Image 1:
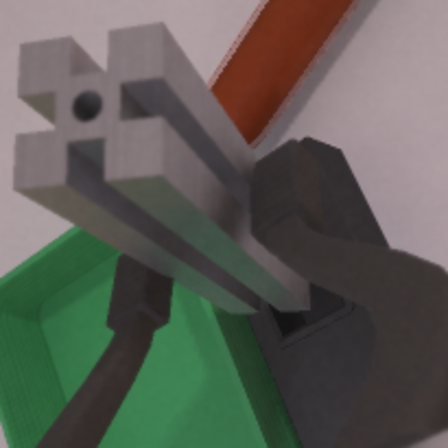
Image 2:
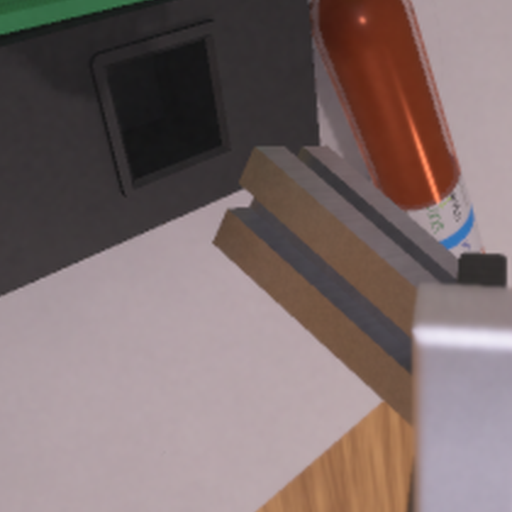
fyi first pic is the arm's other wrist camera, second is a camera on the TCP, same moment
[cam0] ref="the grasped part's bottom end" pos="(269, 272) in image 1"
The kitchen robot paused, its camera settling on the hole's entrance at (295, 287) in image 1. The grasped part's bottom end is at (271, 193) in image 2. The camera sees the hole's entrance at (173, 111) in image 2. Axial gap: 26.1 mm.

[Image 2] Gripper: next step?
Swing the grasped part's back end 14 degrees up in the image and 13 degrees toward the camera, pivoting on its tip. Twist it 22 degrees counterclockwise, as seen from its back end. Move the grasped part 0.0053 m up in the image and 0.0045 m toward the camera. Then guide it straight in.
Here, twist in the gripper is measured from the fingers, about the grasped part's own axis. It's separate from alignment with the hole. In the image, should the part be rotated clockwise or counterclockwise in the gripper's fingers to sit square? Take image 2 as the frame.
counterclockwise
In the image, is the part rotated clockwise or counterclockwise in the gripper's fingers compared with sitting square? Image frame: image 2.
clockwise
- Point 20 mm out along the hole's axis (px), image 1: (260, 286)
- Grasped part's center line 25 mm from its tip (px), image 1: (245, 250)
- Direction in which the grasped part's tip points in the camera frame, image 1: [0.27, 0.19, 0.94]
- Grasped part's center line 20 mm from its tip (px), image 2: (348, 262)
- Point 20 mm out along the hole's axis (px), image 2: (243, 145)
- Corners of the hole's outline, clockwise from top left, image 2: (111, 70), (208, 40), (225, 146), (137, 182)
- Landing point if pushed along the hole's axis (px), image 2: (180, 147)
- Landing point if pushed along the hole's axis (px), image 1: (315, 275)
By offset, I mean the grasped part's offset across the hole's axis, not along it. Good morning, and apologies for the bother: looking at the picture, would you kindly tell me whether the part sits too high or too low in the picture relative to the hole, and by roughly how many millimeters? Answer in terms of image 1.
Too high, by 3.6 mm
